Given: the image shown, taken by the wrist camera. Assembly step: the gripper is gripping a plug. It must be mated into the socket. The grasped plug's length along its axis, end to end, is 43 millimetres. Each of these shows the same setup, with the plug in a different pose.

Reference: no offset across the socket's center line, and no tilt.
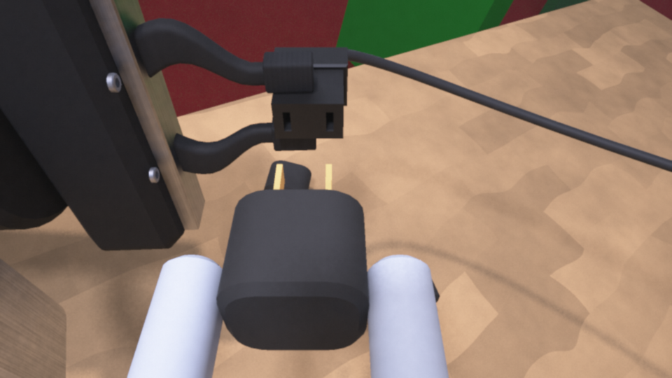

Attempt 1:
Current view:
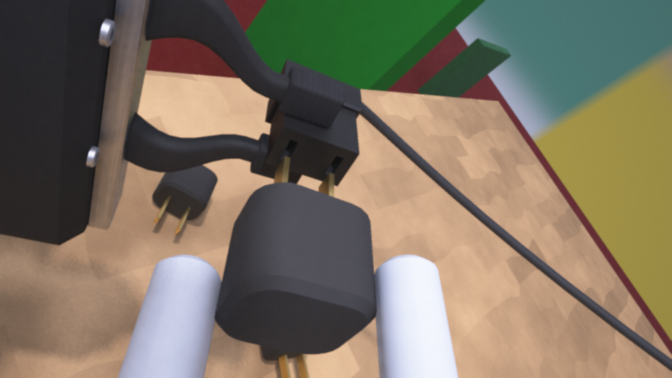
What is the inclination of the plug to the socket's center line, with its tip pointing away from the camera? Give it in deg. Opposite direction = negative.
-2
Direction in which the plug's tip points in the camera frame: [0.00, -0.73, 0.68]

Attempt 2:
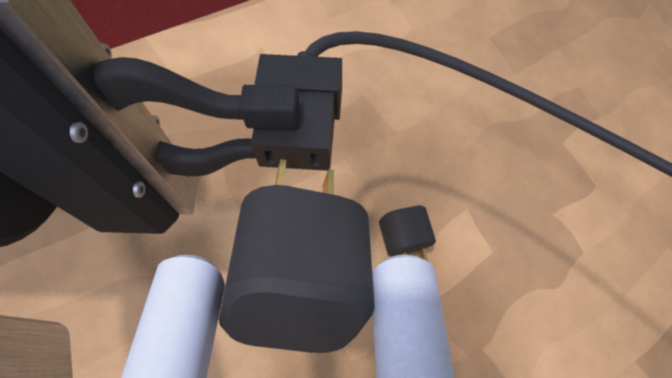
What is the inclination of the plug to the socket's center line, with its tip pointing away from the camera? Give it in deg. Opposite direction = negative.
+19
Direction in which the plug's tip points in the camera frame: [0.00, -0.73, 0.68]

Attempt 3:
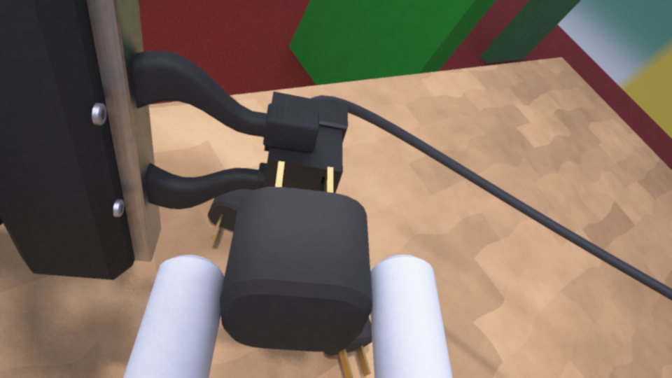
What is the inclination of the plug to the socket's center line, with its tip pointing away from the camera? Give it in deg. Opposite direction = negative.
0
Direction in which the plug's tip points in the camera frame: [0.00, -0.73, 0.68]

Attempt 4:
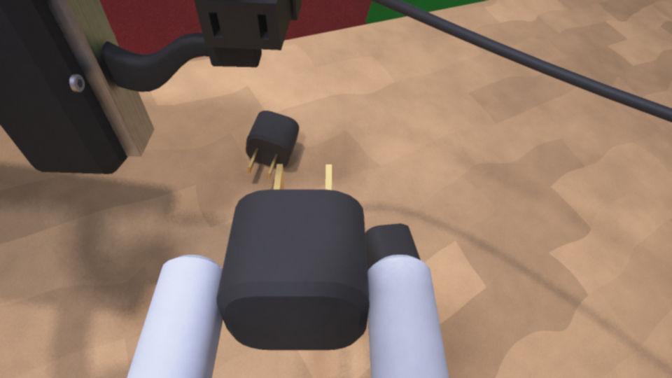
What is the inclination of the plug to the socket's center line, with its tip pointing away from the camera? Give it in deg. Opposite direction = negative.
+4
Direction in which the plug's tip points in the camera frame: [0.00, -0.73, 0.68]

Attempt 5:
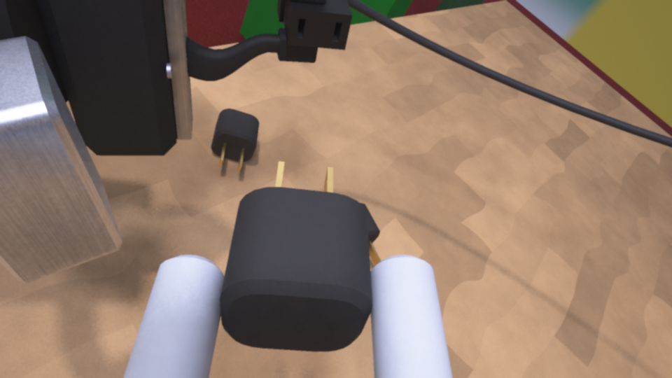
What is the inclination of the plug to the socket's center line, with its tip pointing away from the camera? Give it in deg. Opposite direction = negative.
+3
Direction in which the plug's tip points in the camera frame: [0.00, -0.73, 0.68]

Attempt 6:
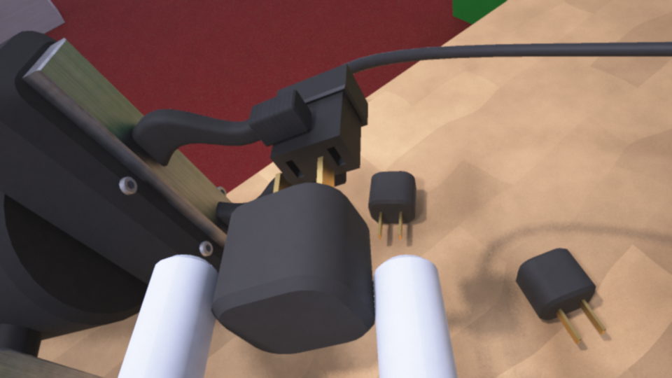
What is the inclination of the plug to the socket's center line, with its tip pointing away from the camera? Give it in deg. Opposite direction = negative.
+2
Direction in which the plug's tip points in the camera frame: [0.00, -0.73, 0.68]

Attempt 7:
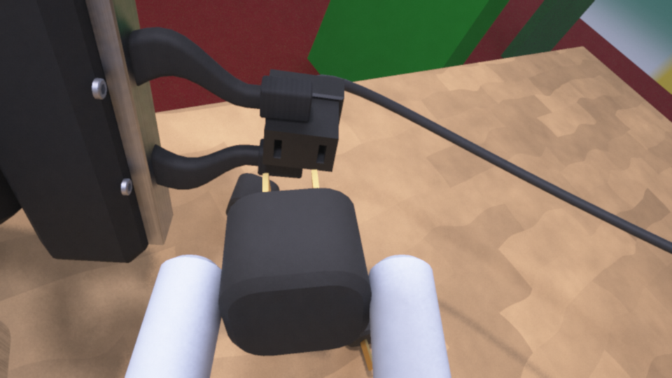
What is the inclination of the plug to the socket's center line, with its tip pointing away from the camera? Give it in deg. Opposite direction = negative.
+4
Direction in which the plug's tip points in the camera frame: [-0.11, -0.67, 0.73]
